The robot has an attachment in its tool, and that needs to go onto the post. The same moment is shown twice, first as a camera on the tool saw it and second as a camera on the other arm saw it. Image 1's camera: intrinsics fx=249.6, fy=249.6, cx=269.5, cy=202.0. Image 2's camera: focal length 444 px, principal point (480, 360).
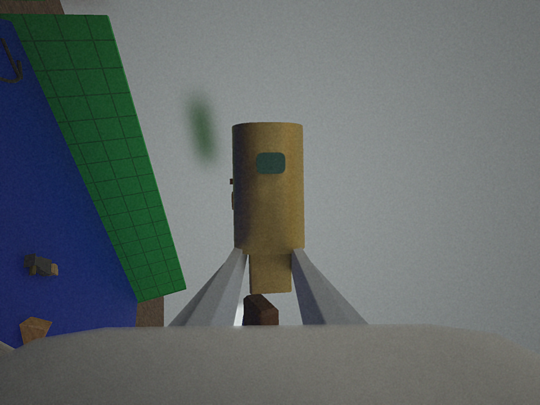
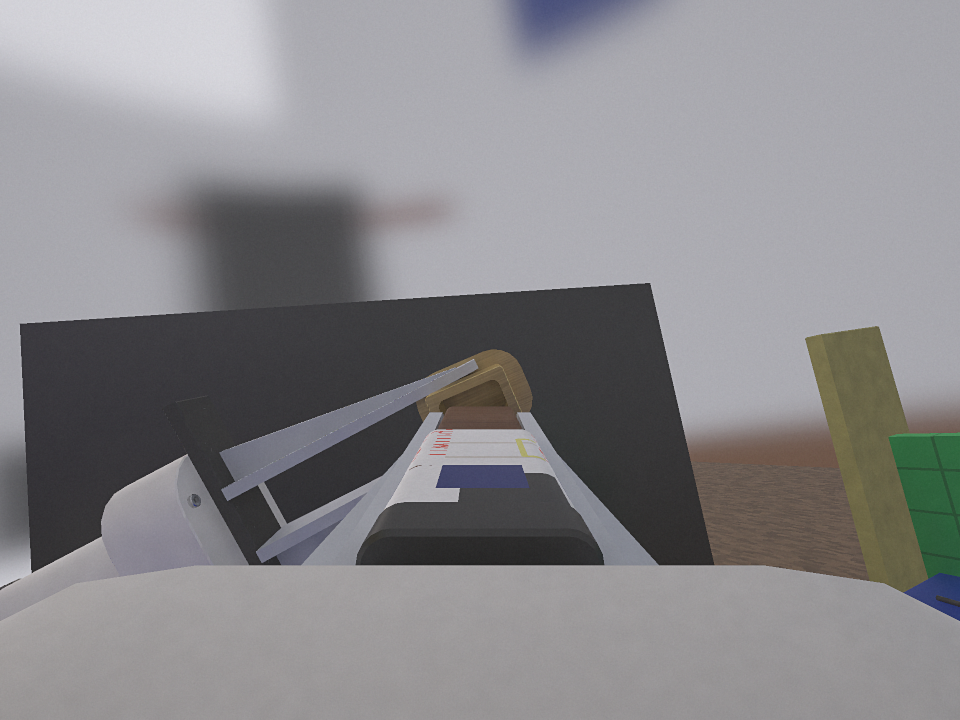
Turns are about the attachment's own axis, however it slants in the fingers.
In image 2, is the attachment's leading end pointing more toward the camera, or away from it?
toward

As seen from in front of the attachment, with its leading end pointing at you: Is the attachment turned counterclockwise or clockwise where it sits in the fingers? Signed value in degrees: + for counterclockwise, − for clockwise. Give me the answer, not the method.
-4

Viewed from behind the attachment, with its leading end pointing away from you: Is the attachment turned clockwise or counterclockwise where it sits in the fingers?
counterclockwise
